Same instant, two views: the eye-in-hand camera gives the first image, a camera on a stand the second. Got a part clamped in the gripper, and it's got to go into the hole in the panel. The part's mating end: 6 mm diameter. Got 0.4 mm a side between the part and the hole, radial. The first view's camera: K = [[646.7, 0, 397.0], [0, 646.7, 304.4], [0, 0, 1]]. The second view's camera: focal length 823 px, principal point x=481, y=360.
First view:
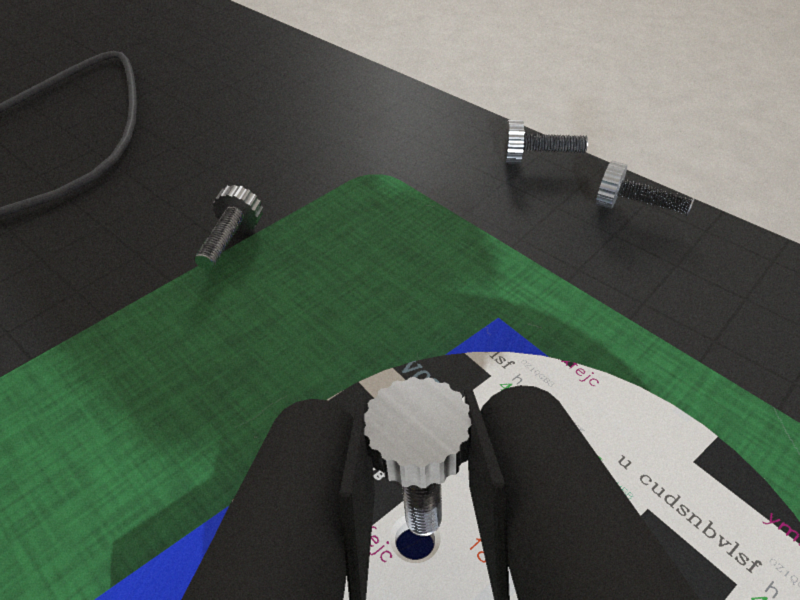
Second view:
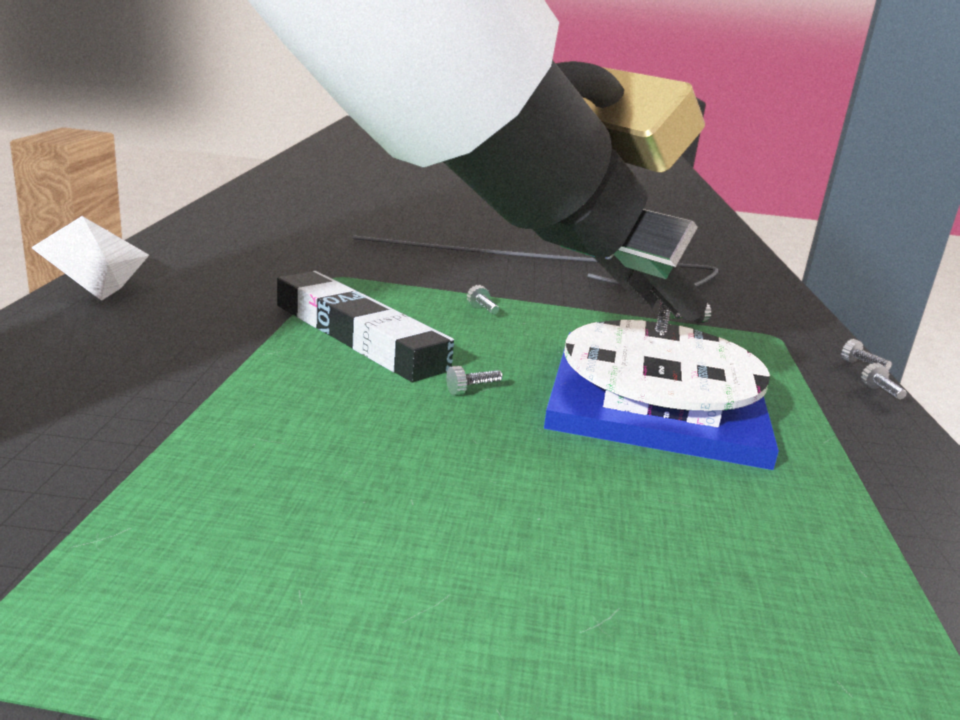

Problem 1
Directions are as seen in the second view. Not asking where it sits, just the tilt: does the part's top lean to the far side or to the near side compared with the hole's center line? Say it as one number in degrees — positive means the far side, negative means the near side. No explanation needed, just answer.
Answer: 4.1
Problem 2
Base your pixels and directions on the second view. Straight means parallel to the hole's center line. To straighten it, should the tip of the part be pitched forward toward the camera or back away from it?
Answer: The tip should be pitched back away from the camera.
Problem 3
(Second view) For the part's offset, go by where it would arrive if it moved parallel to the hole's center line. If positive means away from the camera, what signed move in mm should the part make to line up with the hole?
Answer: +1 mm
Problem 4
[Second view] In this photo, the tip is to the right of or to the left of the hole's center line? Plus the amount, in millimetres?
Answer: 1 mm right
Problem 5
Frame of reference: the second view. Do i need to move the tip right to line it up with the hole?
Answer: No
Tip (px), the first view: x=423, y=519
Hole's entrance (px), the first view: x=415, y=537
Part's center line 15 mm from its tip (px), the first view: x=420, y=468
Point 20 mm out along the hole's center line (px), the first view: x=416, y=480
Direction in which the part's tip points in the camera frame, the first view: [0.06, 0.72, 0.70]
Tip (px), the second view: x=660, y=330
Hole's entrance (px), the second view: x=656, y=342
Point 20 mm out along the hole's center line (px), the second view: x=663, y=306
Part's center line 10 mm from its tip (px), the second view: x=664, y=312
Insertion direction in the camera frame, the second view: [-0.10, 0.91, 0.40]
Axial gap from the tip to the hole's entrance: 7 mm
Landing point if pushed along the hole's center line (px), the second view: x=658, y=342
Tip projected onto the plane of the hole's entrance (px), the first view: x=422, y=537
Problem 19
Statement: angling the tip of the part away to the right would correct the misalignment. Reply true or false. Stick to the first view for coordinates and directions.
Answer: false
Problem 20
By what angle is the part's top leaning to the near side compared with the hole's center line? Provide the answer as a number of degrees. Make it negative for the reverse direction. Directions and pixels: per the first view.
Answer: -2.7
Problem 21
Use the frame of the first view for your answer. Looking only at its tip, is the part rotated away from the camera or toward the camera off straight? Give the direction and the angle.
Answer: Toward the camera, 2.7°
